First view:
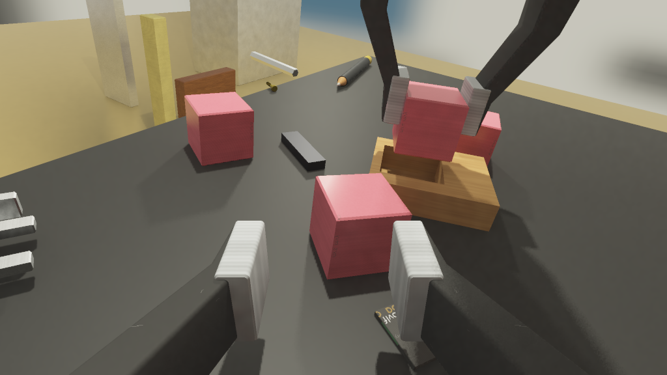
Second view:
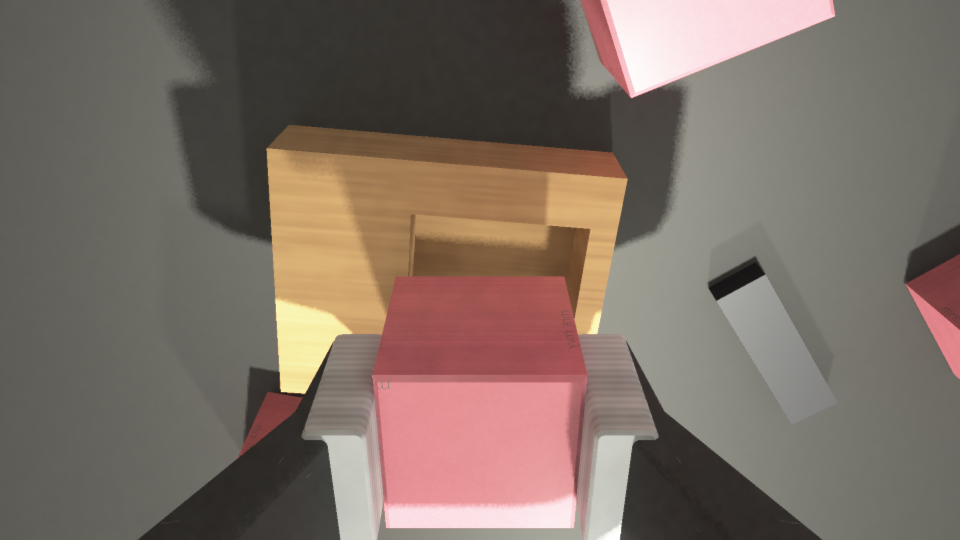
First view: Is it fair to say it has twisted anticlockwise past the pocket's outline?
Yes
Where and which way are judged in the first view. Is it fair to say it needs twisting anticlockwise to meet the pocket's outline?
No
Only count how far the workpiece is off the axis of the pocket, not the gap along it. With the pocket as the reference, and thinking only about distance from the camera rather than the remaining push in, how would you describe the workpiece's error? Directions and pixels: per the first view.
Further from the camera than the target
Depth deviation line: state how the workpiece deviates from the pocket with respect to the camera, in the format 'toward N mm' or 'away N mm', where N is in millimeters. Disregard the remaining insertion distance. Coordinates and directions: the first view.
away 5 mm
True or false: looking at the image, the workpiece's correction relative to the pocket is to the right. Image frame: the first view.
False
